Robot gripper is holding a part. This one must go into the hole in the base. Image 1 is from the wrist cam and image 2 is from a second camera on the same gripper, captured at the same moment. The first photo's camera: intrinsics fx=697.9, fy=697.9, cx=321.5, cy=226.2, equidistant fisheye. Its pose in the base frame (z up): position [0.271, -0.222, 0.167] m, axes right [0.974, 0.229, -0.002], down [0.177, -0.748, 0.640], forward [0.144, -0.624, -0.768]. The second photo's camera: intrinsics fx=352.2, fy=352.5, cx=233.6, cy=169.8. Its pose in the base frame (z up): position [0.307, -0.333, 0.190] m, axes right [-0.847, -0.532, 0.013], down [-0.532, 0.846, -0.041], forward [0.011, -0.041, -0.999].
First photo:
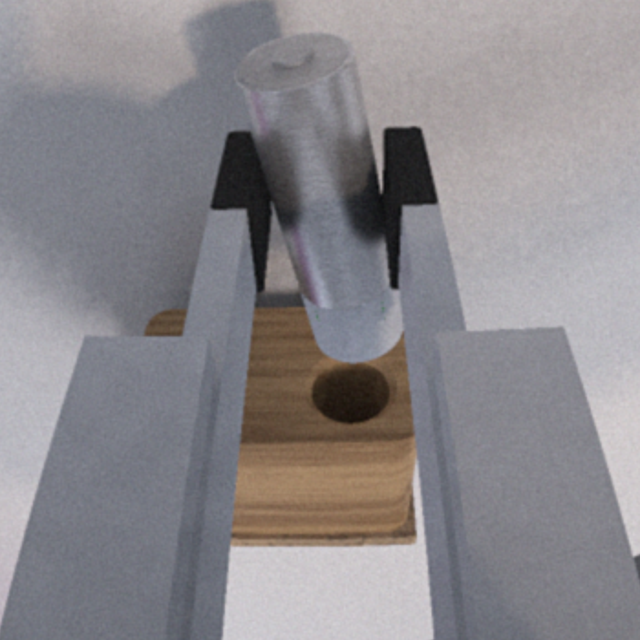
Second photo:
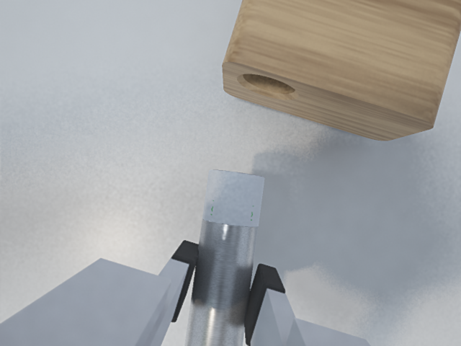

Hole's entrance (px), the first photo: (350, 387)
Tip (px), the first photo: (359, 327)
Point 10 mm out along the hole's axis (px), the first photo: (350, 365)
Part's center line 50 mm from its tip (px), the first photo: (316, 153)
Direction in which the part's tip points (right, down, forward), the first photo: [0.19, 0.74, 0.64]
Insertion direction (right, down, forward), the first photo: [0.03, 0.77, 0.64]
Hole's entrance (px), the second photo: (267, 87)
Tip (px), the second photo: (236, 173)
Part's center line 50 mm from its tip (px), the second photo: (218, 309)
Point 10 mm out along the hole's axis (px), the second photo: (260, 110)
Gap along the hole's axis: 37.6 mm
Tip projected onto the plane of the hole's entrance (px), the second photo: (266, 78)
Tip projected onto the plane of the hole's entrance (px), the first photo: (358, 419)
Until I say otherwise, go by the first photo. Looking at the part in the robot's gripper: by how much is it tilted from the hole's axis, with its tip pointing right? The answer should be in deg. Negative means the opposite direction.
9
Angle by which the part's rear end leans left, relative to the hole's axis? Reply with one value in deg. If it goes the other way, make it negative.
9
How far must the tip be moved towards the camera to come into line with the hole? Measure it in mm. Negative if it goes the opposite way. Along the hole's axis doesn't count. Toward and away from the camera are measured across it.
-11.0
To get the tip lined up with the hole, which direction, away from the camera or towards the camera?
Away
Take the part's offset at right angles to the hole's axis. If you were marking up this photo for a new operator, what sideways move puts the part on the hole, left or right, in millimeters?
Left, 2.1 mm
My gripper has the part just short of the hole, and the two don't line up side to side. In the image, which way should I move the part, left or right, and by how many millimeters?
Left, 2.1 mm
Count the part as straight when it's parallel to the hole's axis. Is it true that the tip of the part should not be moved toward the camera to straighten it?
No
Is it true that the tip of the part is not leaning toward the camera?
Yes
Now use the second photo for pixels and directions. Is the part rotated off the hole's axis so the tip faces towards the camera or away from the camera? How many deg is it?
Away, 1 degree
